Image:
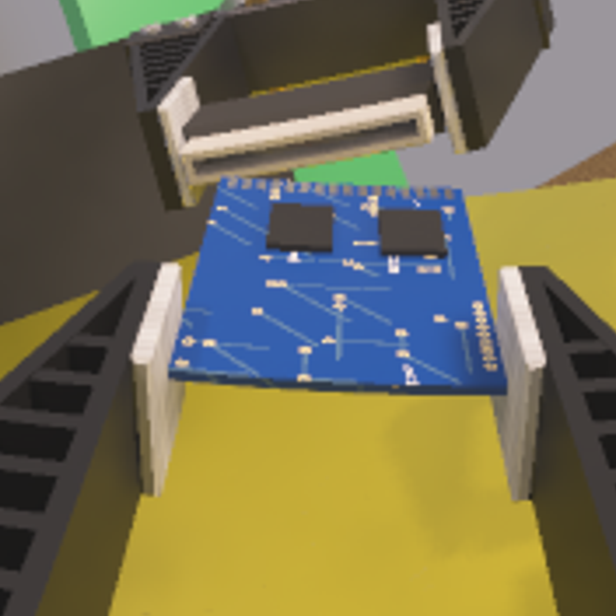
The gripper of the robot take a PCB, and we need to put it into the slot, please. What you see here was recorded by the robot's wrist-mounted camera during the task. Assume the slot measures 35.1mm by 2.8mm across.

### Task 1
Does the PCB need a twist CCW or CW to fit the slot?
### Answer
It needs a 17° twist CCW.
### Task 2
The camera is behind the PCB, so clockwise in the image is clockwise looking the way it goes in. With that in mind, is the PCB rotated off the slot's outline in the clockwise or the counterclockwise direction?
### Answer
It's rotated off in the clockwise direction.
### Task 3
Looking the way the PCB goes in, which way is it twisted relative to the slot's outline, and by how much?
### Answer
Clockwise, 17°
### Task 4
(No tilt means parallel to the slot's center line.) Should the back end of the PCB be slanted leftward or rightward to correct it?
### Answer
It should be slanted leftward.
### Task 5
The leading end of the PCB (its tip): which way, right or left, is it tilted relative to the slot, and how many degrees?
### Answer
Left, 6°
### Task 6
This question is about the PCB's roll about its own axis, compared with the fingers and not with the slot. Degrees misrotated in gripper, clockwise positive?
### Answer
+3°
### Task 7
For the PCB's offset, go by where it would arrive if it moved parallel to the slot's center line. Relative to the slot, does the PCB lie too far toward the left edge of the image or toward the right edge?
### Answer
It lies too far toward the right edge.
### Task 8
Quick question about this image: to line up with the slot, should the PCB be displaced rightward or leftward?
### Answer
It should be displaced leftward.
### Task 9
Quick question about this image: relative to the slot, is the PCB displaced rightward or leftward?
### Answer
It's displaced rightward.
